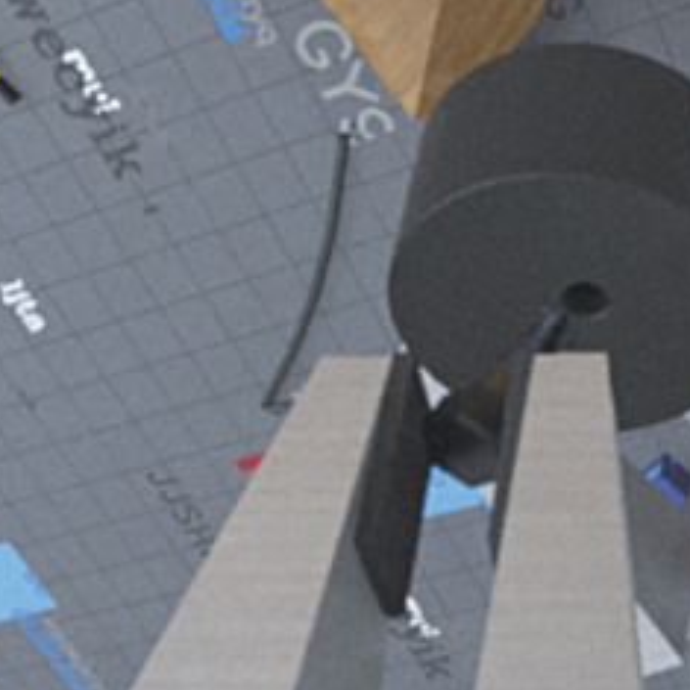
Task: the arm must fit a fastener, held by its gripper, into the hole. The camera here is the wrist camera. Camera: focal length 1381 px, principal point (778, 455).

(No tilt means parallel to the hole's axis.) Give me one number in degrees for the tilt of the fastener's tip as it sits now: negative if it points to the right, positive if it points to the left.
-19°

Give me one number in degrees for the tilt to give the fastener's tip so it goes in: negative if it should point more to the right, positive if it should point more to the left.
+19°

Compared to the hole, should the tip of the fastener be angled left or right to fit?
Left.

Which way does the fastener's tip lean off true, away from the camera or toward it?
Away

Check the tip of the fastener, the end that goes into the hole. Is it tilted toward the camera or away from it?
Away from it

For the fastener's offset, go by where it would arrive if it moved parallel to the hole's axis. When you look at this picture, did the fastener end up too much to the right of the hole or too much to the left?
left

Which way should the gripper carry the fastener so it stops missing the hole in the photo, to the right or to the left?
It should carry it to the right.

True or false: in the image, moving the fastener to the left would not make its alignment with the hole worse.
False

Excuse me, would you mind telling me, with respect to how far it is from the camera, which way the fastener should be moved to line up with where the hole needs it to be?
Farther from the camera
